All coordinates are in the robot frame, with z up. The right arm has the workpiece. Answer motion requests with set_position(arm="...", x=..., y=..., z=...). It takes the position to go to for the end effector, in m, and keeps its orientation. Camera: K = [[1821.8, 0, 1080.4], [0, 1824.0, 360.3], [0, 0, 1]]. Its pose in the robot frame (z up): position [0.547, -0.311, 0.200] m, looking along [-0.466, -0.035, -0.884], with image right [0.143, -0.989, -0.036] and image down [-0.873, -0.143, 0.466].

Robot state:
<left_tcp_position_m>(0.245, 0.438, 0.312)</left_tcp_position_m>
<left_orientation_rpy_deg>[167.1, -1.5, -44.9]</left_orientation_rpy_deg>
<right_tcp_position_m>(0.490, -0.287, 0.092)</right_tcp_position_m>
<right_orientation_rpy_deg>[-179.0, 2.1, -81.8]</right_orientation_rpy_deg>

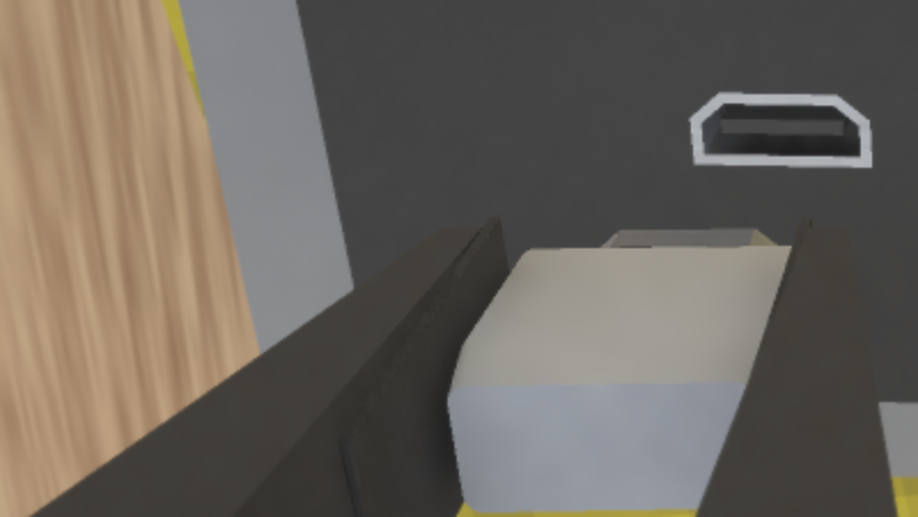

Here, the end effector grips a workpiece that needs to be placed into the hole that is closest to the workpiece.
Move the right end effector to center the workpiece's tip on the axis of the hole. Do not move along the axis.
set_position(arm="right", x=0.487, y=-0.288, z=0.092)
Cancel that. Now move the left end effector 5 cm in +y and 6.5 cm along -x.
set_position(arm="left", x=0.180, y=0.488, z=0.312)
